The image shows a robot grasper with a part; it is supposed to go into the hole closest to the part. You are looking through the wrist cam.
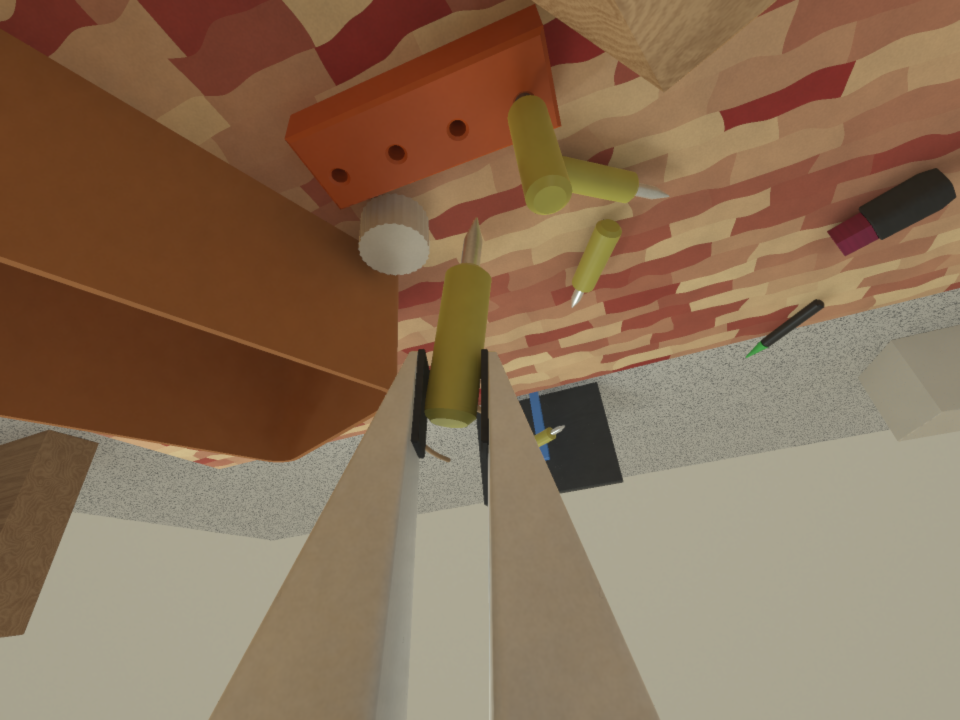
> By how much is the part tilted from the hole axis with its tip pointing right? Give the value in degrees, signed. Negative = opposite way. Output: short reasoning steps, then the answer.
Tip at (476, 218)
50 mm back along its center line: (456, 370)
If it were straight, that would be at (493, 356)
The difference has a component of 39.9 px left
At about 3.94 px/mm, that's 39.9 / 3.94 = 10.1 mm
Its back end leans asin(10.1 / 50) = 12° that way, so its tip points right
Answer: +12
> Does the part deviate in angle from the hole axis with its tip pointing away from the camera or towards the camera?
Towards
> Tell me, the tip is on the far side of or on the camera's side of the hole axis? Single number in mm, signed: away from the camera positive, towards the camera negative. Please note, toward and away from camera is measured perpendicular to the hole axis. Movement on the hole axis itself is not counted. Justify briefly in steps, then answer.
Tip at (476, 218), hole at (457, 130)
Gap along the axis ≈ 44.5 mm
Pushed straight in, it lands at (465, 134)
Its miss has a component of 5.2 px away from the camera
Scale that way ≈ 2.73 px/mm
Offset = 5.2 / 2.73 = 1.9 mm
Answer: +1.9
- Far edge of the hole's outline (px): (458, 138)
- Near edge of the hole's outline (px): (456, 121)
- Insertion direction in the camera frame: [-0.09, -0.85, 0.52]
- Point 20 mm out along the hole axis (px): (461, 164)
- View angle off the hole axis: 30°
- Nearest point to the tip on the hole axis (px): (467, 214)
